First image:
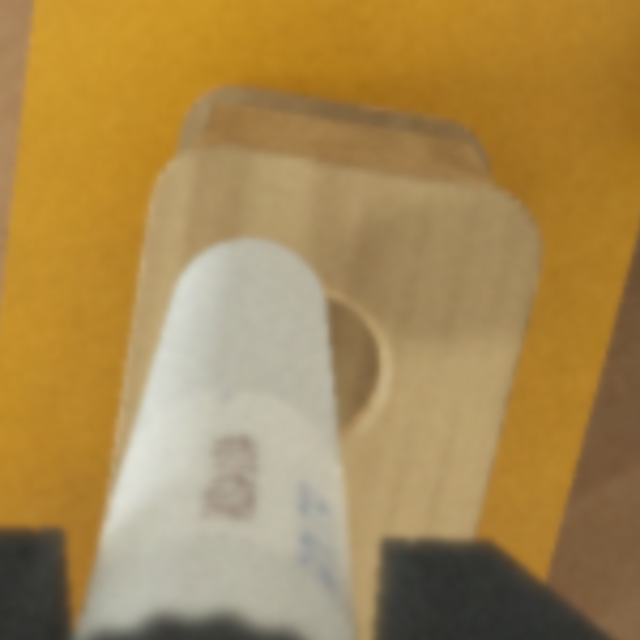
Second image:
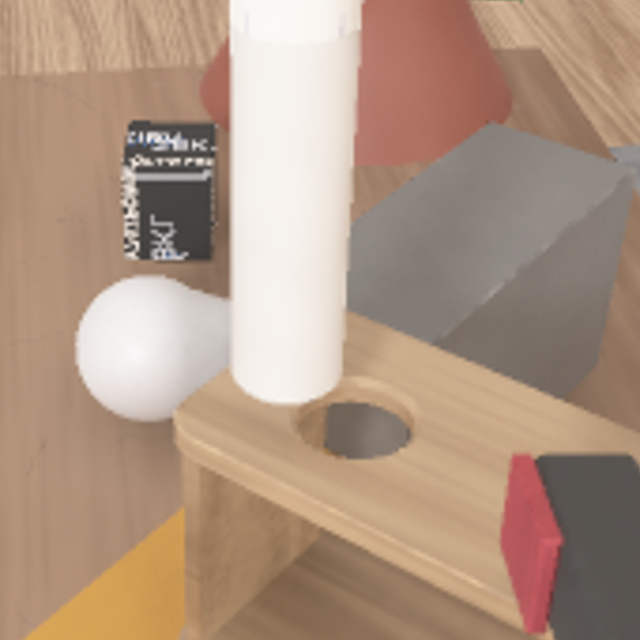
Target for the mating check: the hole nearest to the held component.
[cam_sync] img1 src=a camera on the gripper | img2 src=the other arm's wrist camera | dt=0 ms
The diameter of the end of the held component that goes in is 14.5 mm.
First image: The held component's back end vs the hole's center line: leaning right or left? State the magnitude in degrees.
0 deg
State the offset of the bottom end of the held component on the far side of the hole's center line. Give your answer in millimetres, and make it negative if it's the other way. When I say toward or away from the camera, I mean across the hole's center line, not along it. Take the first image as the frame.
-8.0
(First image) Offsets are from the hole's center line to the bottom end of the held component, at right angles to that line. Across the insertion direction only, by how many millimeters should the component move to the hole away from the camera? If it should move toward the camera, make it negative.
+8.0 mm
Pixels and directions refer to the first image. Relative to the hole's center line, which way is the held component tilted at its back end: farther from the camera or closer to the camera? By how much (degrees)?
Closer, 1 deg
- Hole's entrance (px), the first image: [301, 373]
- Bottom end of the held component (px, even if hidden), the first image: [248, 313]
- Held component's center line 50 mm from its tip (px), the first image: [230, 501]
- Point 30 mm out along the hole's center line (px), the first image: [303, 480]
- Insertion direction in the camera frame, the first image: [0.07, -0.37, 0.92]
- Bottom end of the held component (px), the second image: [286, 375]
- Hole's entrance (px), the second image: [355, 416]
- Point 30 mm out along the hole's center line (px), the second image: [370, 224]
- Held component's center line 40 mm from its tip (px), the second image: [293, 94]
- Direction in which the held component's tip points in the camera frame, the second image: [0.02, 0.77, 0.63]
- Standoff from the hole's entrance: 7.4 mm
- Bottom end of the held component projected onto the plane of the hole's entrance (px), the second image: [284, 419]
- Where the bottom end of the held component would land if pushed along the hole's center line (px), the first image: [250, 293]
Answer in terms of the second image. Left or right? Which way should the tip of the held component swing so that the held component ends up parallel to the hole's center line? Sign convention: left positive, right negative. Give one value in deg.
1
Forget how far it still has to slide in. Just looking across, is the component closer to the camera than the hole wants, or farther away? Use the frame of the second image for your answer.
closer
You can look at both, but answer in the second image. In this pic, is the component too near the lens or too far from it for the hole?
Too near
